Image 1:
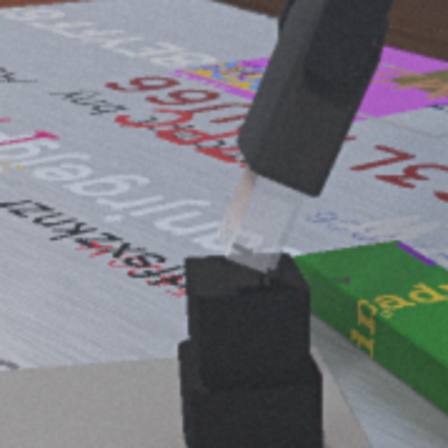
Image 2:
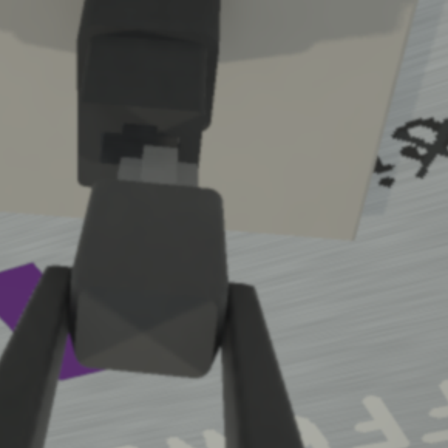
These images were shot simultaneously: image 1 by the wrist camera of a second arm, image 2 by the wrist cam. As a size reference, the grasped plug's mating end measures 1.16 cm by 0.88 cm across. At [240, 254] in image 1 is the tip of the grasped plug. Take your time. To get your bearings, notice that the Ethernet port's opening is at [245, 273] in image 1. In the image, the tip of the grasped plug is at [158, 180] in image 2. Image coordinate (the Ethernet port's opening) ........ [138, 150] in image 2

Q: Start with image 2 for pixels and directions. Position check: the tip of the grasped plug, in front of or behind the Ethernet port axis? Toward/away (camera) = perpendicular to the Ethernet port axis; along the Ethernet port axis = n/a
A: Behind
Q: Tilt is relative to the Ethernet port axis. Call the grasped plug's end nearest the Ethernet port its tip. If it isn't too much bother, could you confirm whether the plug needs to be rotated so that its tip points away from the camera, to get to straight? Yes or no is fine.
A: No
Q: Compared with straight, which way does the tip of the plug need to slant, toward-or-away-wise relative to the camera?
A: Toward the camera
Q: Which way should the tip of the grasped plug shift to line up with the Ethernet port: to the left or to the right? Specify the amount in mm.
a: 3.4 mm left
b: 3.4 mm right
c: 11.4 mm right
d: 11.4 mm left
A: a
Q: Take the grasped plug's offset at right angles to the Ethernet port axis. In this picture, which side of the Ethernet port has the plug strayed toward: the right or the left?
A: It has strayed toward the right.
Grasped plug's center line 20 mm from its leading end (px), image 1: [288, 142]
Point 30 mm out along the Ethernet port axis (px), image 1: [238, 91]
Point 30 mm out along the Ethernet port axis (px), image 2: [121, 312]
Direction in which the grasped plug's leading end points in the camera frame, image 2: [0.06, -0.28, 0.96]
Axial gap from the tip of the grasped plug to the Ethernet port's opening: 4.6 mm
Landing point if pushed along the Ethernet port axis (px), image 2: [159, 158]
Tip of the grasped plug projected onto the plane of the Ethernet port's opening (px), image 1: [241, 281]
